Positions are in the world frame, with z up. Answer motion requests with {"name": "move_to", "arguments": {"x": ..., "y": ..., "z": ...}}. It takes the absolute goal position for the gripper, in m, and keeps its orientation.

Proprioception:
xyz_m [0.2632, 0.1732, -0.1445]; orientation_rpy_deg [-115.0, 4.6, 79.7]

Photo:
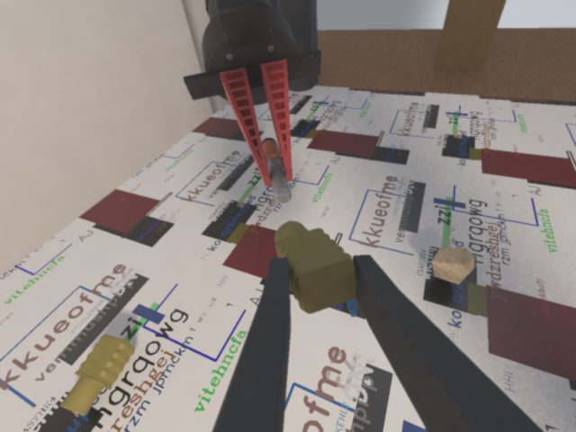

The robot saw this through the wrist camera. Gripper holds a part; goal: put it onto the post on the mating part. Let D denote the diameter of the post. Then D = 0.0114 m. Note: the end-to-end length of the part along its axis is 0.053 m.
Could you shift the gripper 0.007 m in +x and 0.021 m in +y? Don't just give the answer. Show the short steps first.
Now at [0.2632, 0.1732, -0.1445]
Move by [0.0070, 0.0210, 0.0000]
x: 0.2632 + 0.0070 = 0.2702
y: 0.1732 + 0.0210 = 0.1942
z: -0.1445 + 0.0000 = -0.1445
Final answer: {"name": "move_to", "arguments": {"x": 0.2702, "y": 0.1942, "z": -0.1445}}
